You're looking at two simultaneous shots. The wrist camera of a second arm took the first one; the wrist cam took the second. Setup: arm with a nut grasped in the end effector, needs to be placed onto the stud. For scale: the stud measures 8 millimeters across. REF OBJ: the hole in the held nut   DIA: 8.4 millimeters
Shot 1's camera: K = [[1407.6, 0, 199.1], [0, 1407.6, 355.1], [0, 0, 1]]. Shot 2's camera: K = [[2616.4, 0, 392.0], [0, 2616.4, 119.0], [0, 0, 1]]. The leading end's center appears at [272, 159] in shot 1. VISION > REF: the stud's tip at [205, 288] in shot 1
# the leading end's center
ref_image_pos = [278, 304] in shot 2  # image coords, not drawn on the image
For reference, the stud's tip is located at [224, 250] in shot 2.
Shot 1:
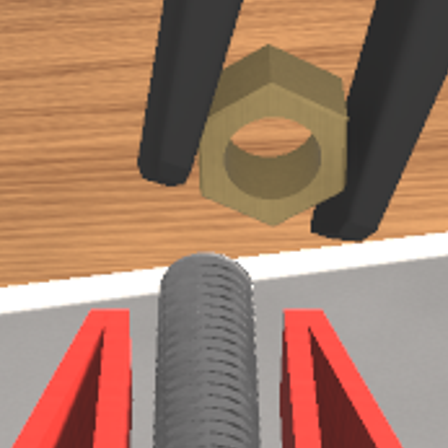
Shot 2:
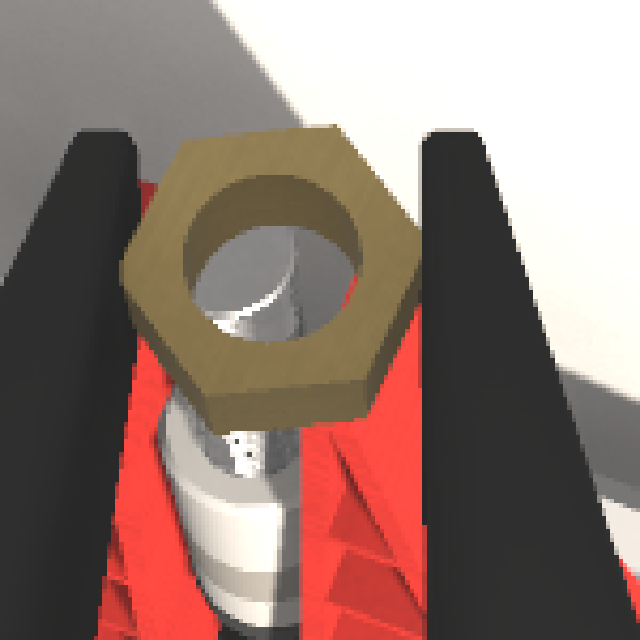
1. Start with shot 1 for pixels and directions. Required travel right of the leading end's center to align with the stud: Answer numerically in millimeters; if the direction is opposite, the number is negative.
-6.0

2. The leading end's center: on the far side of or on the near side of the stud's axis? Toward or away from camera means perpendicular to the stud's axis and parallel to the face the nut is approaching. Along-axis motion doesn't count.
Near side

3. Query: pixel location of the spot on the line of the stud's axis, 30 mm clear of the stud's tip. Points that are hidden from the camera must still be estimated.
[204, 99]

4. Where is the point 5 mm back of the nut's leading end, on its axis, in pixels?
[270, 128]

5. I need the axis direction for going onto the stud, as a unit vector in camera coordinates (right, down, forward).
[0.00, 0.66, -0.75]

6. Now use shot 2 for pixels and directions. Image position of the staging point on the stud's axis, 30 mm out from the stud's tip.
[184, 8]

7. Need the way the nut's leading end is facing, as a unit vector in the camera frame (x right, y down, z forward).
[0.00, 0.39, 0.92]

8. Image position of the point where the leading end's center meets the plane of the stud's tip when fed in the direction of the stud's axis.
[286, 374]

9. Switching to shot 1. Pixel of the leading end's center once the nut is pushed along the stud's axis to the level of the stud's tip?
[277, 235]
